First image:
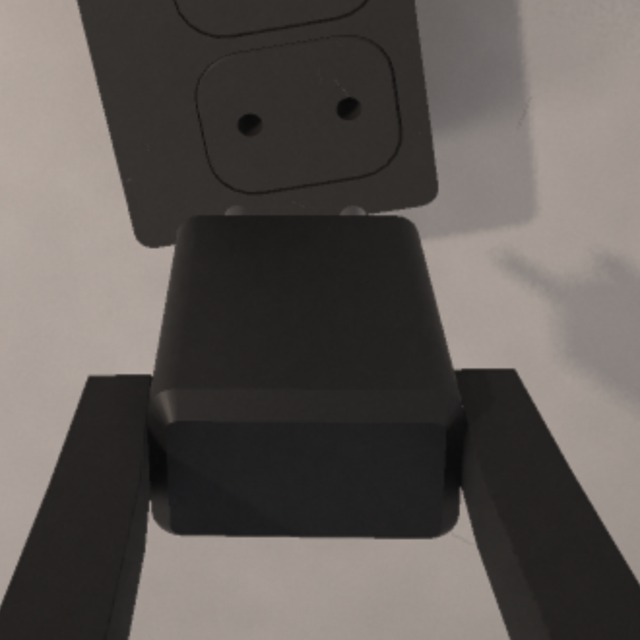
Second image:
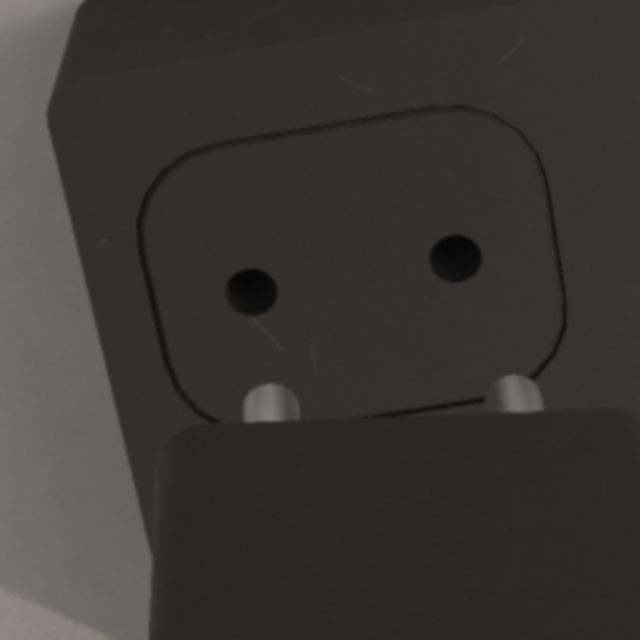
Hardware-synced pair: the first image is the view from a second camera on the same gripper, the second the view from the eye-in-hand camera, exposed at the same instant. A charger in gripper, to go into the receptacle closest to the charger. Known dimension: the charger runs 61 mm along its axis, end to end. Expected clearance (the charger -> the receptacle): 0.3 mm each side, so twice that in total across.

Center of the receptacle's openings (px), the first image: (299, 117)
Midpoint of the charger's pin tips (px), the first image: (295, 216)
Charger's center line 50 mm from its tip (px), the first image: (302, 414)
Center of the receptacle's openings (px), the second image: (353, 275)
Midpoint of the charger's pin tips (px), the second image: (391, 400)
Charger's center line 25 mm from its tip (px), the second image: (417, 592)
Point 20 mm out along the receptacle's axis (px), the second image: (357, 380)
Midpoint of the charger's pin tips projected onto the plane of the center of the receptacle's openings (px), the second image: (380, 238)
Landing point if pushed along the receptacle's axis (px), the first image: (286, 134)
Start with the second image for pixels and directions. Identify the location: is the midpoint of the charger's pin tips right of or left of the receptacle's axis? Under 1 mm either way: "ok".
Right
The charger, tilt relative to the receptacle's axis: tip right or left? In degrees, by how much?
Left, 2°
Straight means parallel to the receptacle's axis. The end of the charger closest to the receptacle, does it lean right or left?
It leans left.
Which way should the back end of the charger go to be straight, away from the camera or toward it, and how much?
Toward the camera, 3 degrees.
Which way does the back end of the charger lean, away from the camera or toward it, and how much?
Away from the camera, 3 degrees.
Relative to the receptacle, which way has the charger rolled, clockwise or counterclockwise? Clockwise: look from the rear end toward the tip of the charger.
Clockwise
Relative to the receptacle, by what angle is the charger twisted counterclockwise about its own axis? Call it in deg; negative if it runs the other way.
-9
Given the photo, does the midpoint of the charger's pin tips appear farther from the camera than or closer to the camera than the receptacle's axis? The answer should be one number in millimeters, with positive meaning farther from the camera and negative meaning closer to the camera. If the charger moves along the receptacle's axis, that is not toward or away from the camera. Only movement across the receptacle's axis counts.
-3.6
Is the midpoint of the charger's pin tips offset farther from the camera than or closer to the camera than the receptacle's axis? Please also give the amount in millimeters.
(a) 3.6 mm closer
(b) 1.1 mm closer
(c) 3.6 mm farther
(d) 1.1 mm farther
a
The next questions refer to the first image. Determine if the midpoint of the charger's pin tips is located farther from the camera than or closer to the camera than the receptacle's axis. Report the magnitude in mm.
Farther, 3.4 mm
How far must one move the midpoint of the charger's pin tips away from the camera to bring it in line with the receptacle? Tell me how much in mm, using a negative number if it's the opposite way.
-3.4
